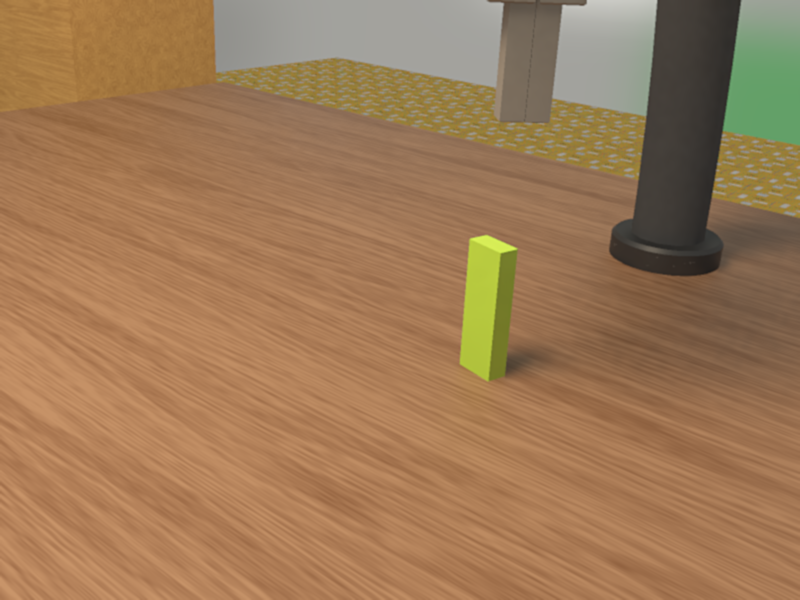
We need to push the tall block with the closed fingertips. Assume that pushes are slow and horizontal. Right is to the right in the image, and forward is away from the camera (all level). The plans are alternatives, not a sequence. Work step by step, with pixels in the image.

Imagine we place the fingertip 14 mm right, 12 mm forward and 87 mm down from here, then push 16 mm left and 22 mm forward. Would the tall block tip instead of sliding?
Center of mass: (487, 308)
Path: (528, 272) to (494, 256)
The push is 75 mm up, and the edge of the base is 13 mm past the center of mass.
Tipping takes table friction over about 0.2, and most tables have more.
Answer: Yes.

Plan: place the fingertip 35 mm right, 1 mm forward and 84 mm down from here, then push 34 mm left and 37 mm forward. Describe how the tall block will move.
Center of mass: (487, 308)
Path: (570, 276) to (501, 250)
The push is 77 mm up, and the edge of the base is 14 mm past the center of mass.
Tipping takes table friction over about 0.2, and most tables have more.
Answer: It starts to tip over.
